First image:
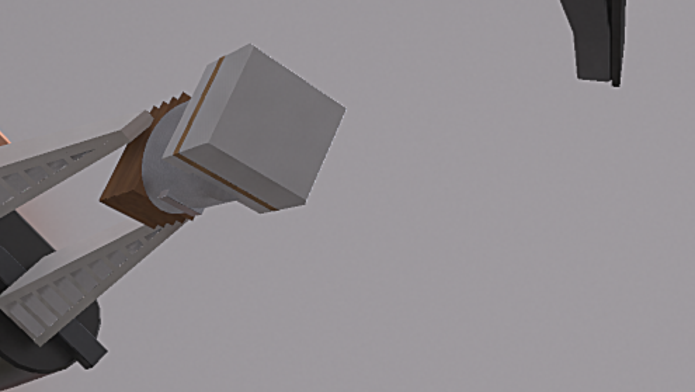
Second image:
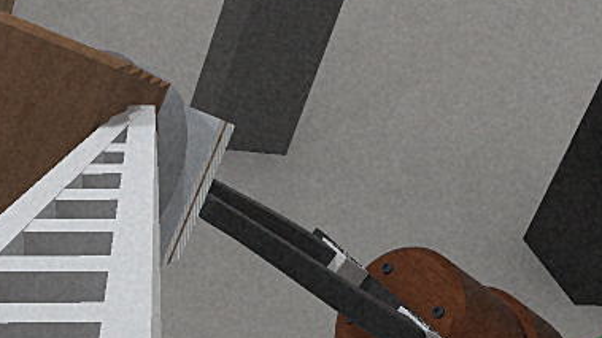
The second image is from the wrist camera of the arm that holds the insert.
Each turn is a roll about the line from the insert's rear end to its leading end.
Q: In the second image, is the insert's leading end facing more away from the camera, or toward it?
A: Away
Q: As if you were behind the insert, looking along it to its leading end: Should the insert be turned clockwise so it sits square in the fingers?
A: No
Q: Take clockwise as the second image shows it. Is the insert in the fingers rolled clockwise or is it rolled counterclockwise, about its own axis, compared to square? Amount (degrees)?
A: Clockwise, 22 degrees
